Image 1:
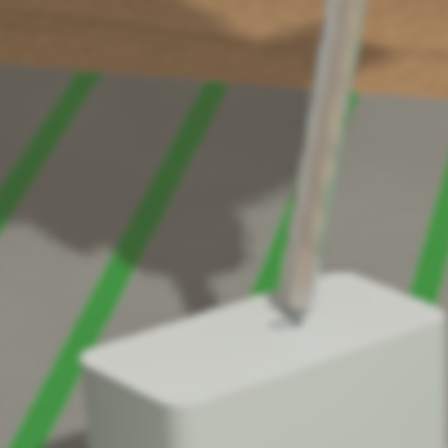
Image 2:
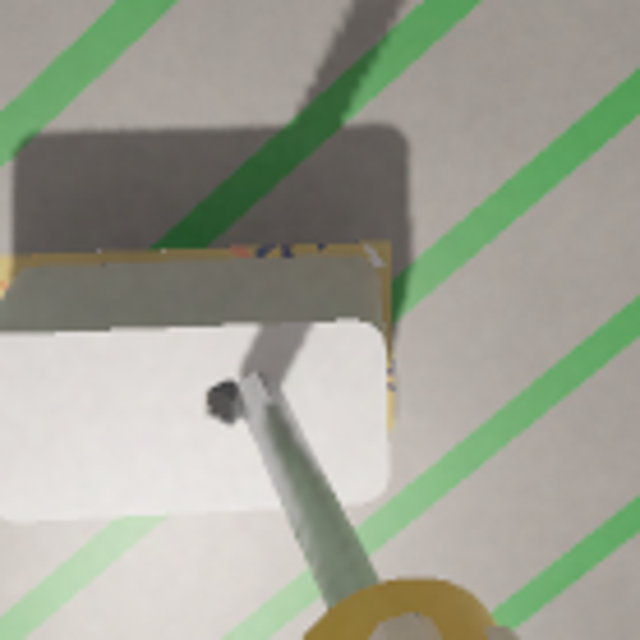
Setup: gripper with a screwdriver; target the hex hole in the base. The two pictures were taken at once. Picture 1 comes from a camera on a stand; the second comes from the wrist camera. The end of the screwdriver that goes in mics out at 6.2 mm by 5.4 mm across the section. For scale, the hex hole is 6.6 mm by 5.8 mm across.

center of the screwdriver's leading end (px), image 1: x=295, y=306
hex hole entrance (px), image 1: x=284, y=320
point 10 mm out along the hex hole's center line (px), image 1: x=282, y=259
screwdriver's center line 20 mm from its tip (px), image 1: x=316, y=179
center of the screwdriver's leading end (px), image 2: x=256, y=390
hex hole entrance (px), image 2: x=229, y=401
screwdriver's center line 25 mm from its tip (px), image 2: x=299, y=480
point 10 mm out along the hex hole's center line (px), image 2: x=224, y=436
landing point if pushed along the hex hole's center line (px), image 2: x=256, y=387
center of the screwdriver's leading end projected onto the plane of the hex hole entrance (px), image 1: x=295, y=311
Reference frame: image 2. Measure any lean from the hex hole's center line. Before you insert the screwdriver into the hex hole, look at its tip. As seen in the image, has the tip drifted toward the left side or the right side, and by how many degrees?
The left side, 14 degrees
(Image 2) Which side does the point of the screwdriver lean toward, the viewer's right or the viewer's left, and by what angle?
The viewer's left, 14°
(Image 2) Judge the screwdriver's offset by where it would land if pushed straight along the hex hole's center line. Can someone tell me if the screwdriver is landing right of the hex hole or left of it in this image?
It's landing right of it.
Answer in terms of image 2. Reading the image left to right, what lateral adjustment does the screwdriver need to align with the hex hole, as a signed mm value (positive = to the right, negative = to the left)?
-3 mm
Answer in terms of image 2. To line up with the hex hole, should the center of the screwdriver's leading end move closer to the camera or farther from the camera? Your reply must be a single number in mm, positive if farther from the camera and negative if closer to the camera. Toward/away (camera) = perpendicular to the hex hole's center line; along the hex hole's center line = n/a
3
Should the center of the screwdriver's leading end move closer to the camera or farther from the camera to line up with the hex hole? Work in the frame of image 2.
farther
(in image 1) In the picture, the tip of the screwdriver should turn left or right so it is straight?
right
